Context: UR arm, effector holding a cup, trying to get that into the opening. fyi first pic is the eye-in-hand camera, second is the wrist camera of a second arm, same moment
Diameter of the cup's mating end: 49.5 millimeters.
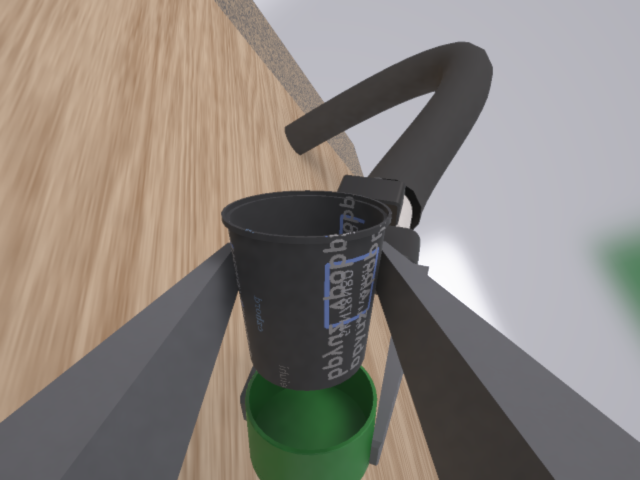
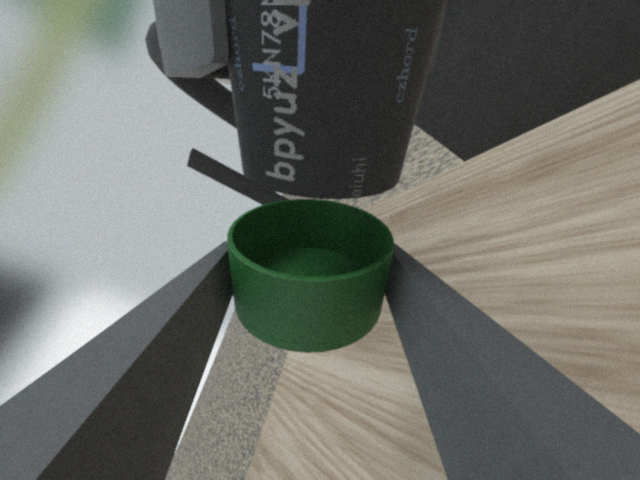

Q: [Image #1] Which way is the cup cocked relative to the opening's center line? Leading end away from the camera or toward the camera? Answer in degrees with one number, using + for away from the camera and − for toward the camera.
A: 0
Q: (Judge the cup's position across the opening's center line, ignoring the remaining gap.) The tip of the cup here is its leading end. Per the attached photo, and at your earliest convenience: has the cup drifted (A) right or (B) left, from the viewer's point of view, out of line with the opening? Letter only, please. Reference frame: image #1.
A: B
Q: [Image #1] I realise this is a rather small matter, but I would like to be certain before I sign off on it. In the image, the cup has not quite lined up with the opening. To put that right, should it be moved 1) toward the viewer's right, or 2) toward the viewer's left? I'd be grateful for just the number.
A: 1
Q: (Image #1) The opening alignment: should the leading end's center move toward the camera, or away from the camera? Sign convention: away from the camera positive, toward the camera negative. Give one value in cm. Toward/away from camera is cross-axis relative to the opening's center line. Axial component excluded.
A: -0.22
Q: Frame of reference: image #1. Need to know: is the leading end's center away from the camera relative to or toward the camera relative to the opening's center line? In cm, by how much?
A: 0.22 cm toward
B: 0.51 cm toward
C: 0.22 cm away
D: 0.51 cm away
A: C
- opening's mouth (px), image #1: (311, 389)
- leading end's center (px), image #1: (308, 345)
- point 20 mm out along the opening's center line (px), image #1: (311, 354)
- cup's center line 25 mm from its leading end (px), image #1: (307, 294)
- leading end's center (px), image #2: (321, 168)
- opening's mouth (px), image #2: (311, 230)
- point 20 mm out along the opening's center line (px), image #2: (313, 177)
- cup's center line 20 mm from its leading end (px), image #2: (325, 101)
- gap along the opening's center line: 2.34 cm
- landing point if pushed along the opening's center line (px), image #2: (317, 232)
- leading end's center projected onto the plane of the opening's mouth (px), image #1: (307, 386)
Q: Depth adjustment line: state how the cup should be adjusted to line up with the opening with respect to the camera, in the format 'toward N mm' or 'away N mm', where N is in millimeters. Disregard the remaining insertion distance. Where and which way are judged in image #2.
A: away 1.5 mm
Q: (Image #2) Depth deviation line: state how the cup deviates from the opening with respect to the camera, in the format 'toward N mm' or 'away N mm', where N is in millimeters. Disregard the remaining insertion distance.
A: toward 1.5 mm
